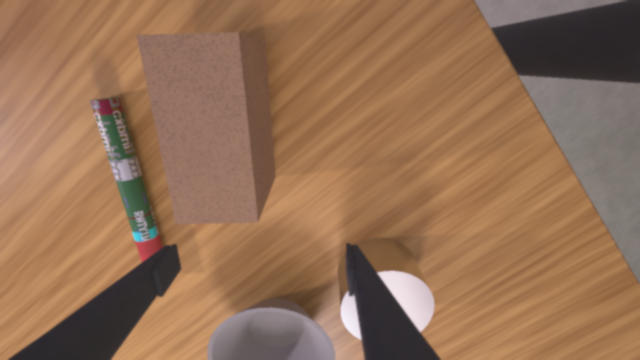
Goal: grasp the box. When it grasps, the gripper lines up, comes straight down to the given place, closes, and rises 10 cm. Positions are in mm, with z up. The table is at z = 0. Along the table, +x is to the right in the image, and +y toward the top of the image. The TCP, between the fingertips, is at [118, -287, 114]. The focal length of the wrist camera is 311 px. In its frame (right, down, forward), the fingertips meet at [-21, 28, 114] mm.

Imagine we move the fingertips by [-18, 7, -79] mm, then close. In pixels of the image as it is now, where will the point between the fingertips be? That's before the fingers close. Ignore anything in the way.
[254, 168]

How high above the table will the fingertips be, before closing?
35 mm

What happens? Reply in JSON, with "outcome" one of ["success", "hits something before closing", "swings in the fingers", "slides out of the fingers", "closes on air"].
{"outcome": "hits something before closing"}

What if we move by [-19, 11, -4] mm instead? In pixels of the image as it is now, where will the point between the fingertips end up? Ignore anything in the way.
[210, 225]

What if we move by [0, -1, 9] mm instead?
[258, 273]
